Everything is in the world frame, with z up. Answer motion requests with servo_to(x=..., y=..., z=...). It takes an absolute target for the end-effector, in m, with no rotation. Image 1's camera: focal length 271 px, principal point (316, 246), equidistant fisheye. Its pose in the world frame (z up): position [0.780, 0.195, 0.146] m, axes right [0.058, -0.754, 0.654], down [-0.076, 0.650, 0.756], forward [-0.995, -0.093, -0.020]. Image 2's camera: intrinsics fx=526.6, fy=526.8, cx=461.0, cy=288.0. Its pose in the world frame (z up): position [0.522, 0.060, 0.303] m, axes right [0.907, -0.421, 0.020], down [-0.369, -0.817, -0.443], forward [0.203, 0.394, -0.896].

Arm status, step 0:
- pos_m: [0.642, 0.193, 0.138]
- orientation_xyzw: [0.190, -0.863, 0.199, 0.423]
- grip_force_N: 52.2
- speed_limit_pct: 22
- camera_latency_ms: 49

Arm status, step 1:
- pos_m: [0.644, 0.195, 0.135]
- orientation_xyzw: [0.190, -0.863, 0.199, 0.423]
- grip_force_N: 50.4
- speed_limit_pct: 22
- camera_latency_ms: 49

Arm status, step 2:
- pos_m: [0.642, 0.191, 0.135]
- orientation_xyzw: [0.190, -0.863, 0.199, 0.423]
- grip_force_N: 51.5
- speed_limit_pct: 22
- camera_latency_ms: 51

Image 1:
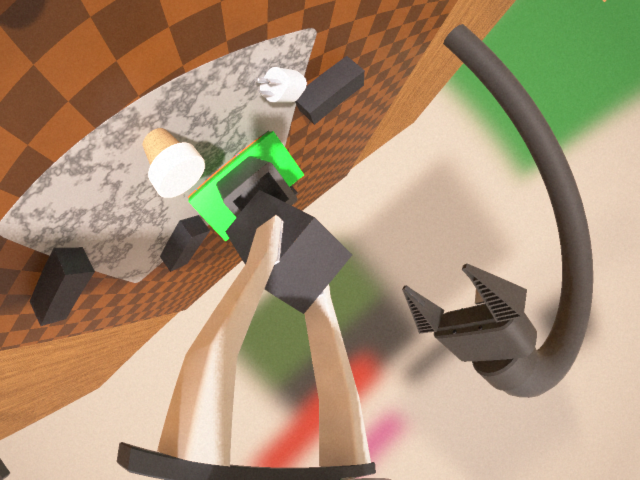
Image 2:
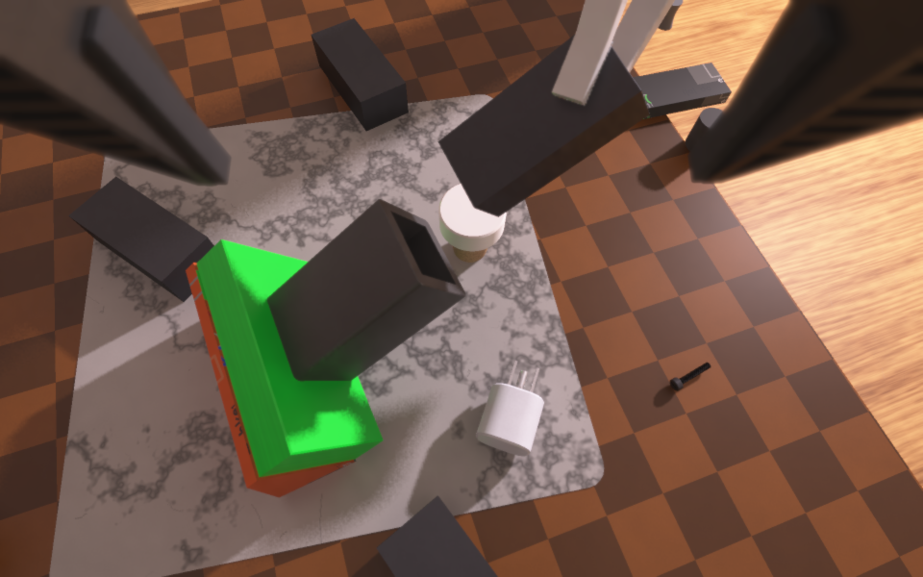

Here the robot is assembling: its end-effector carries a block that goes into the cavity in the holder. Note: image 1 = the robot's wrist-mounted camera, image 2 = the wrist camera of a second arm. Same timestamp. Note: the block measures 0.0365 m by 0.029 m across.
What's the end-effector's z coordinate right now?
0.135 m
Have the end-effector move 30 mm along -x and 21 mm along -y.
servo_to(x=0.612, y=0.170, z=0.135)
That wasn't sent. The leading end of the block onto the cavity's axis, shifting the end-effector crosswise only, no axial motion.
servo_to(x=0.641, y=0.177, z=0.136)
